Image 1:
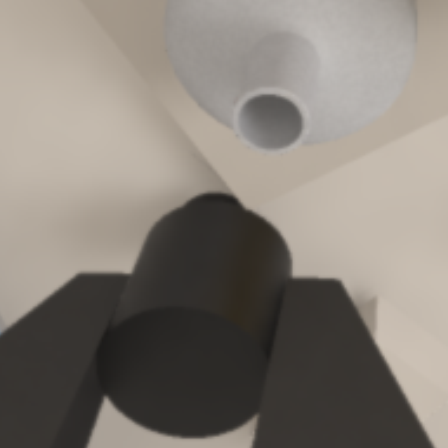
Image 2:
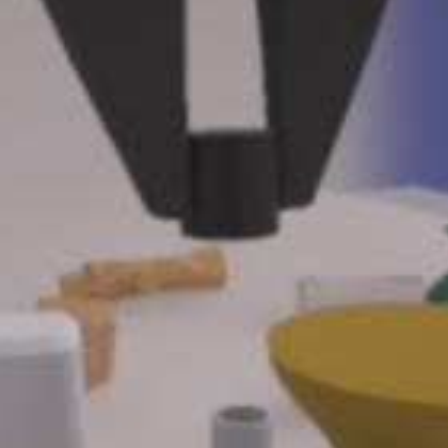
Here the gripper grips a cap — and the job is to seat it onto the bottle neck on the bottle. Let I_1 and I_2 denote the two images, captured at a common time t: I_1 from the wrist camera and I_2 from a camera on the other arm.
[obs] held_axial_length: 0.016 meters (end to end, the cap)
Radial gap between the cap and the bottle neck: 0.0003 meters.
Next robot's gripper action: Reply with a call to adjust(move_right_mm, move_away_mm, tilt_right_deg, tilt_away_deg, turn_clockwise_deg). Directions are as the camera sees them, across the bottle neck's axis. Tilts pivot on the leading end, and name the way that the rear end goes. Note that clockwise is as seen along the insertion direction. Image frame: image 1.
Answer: adjust(1.8, 1.1, 1, 1, 0)
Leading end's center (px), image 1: [218, 261]
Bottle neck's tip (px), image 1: [270, 122]
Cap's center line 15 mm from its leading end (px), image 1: [186, 367]
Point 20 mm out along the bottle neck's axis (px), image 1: [247, 215]
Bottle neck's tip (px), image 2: [242, 414]
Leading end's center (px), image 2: [229, 233]
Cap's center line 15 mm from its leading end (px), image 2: [226, 137]
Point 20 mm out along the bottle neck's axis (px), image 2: [243, 296]
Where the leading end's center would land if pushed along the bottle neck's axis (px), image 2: [230, 413]
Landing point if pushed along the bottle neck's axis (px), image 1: [258, 112]
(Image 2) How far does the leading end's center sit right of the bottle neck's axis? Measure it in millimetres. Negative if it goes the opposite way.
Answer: -2.0
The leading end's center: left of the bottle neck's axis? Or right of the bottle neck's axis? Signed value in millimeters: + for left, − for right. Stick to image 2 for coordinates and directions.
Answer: 2.0
